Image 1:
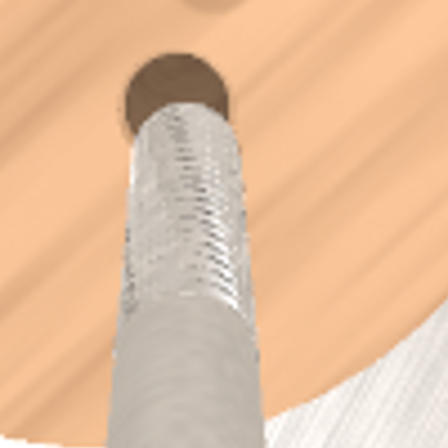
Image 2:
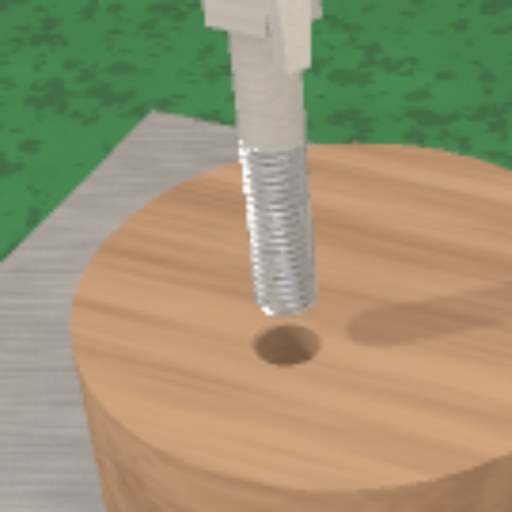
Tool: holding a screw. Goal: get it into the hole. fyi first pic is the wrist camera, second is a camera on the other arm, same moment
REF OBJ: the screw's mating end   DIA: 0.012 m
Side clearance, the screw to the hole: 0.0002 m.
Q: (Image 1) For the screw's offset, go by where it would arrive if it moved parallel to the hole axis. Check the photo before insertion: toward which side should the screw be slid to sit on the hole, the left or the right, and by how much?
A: The left, 1.2 mm
